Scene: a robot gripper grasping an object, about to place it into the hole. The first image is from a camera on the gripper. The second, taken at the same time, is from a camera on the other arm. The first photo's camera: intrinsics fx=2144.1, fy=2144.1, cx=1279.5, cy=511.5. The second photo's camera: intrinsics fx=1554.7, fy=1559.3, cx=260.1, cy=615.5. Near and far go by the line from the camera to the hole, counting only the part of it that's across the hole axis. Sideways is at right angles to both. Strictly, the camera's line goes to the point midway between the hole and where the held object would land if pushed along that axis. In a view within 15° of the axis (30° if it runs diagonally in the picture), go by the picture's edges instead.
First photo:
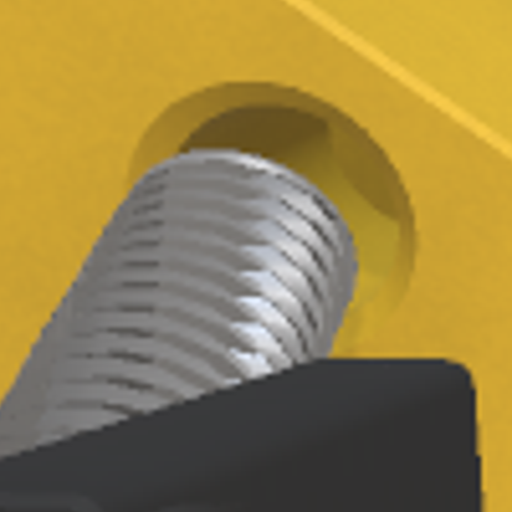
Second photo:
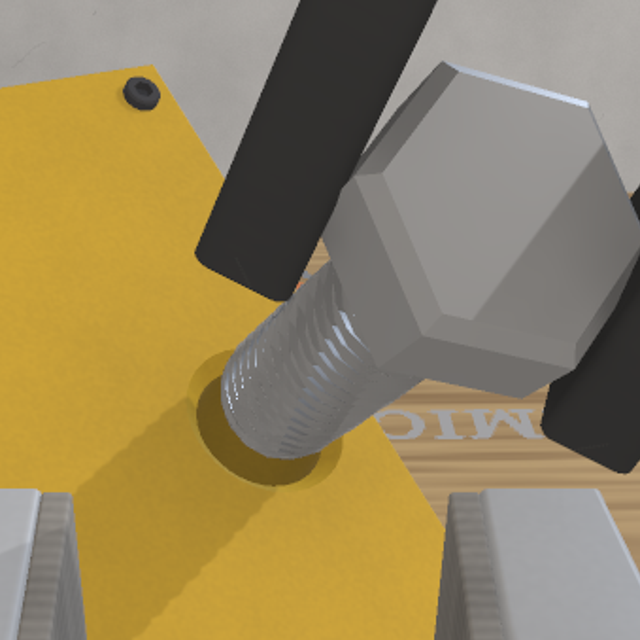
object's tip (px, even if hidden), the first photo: (242, 243)
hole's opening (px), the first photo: (271, 224)
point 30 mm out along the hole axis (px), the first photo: (65, 339)
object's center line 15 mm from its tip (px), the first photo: (182, 364)
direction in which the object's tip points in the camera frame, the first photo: [-0.11, -0.62, 0.77]
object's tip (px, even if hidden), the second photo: (280, 397)
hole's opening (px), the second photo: (266, 418)
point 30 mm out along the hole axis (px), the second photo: (372, 264)
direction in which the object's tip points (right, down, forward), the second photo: [-0.34, 0.15, 0.93]
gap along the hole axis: 4.9 mm
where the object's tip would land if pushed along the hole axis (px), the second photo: (264, 419)
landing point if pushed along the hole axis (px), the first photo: (270, 227)
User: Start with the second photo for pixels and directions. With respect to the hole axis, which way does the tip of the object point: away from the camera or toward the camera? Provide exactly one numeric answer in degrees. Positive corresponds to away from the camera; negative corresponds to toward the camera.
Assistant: 17
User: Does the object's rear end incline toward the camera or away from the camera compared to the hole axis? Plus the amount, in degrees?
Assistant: toward, 17°
